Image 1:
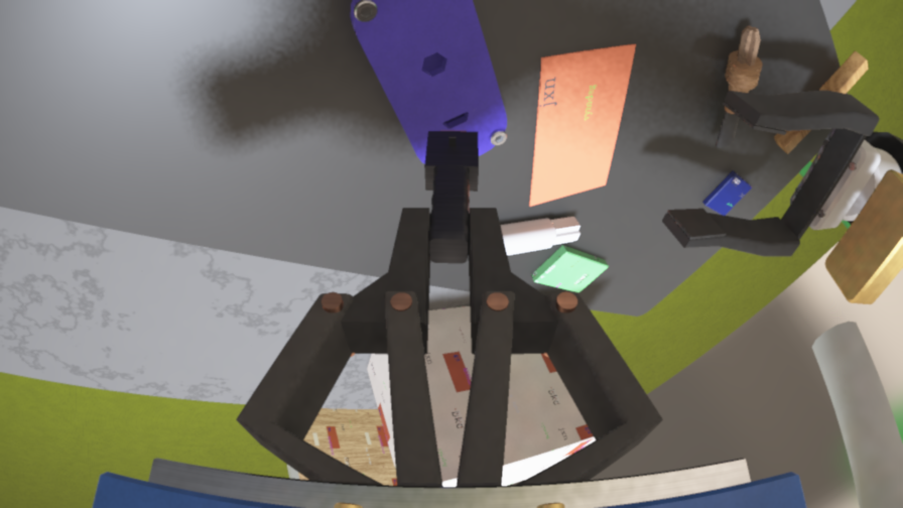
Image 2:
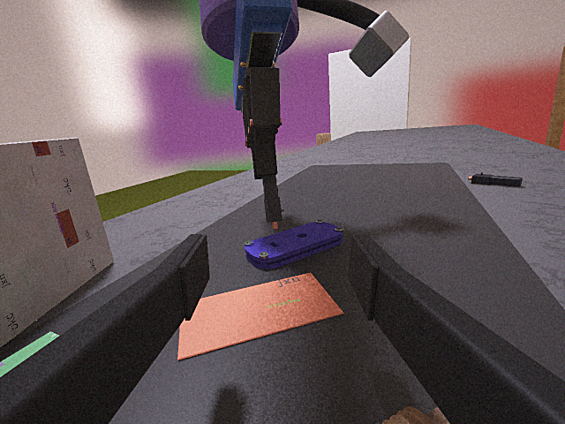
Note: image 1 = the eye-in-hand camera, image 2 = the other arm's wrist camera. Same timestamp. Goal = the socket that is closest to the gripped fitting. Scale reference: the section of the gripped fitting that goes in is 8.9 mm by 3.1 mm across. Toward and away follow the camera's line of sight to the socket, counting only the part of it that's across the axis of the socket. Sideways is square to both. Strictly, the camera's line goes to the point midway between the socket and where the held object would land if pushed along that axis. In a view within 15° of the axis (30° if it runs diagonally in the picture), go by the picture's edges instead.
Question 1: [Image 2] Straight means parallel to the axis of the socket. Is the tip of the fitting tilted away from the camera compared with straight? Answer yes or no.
no

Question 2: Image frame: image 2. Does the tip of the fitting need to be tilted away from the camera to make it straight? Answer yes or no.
yes

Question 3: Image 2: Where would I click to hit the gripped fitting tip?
x=275, y=228

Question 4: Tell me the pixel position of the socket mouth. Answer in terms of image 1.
x=456, y=121

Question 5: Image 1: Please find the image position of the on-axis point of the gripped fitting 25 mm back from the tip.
x=451, y=184

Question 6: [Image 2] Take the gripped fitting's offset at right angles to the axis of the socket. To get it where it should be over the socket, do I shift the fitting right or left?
left

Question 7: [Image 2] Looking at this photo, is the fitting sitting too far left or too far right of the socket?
It's sitting too far right.

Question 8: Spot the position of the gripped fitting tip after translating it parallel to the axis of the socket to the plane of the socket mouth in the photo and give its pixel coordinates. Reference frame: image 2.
x=276, y=241

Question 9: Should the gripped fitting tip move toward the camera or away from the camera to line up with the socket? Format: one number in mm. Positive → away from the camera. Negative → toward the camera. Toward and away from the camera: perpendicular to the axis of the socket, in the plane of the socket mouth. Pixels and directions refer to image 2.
-5.1

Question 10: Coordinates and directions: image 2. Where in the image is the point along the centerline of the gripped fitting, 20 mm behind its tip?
x=271, y=201

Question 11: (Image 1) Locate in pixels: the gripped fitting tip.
x=453, y=134

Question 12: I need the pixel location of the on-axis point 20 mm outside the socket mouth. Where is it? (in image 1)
x=476, y=156

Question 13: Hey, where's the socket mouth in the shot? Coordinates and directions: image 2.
x=273, y=244

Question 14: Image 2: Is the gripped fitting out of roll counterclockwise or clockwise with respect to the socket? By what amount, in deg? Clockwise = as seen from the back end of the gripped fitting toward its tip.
18° clockwise

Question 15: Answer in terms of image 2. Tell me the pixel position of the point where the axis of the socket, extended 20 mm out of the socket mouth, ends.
x=271, y=218

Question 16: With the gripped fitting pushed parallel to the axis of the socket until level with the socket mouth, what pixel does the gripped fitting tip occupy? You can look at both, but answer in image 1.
x=443, y=116

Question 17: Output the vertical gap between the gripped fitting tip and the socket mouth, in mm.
10.4
